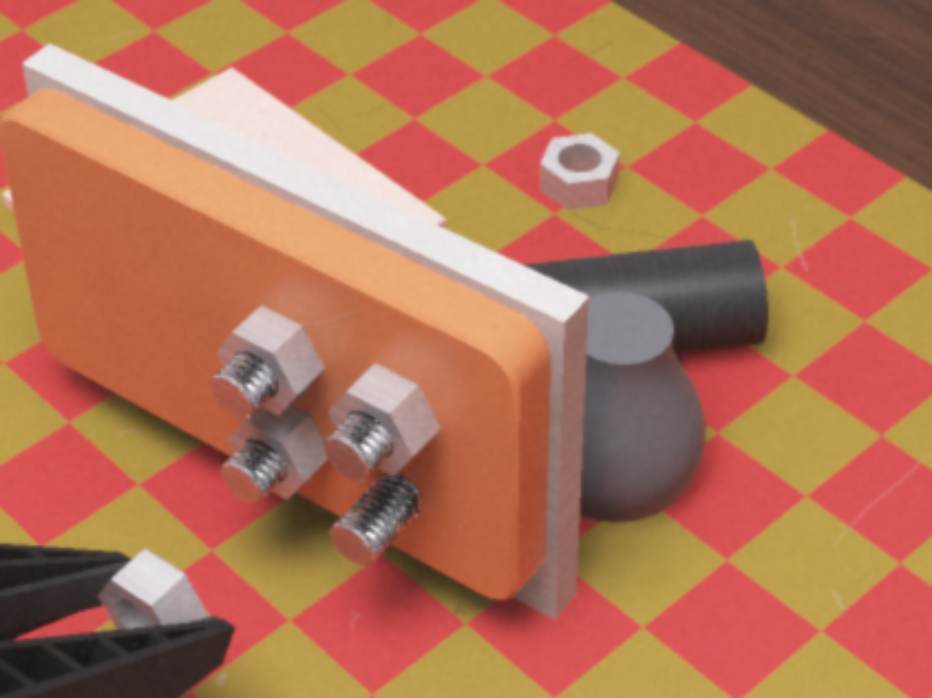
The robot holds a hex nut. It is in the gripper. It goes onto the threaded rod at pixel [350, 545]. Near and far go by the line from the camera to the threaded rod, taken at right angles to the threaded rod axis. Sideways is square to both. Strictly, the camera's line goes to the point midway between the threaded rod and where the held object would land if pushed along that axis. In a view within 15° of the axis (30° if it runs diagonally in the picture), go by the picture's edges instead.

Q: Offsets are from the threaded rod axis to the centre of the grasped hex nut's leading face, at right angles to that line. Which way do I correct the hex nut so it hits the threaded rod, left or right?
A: right
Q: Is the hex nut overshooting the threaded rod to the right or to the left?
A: left
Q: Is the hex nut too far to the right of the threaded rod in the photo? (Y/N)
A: N
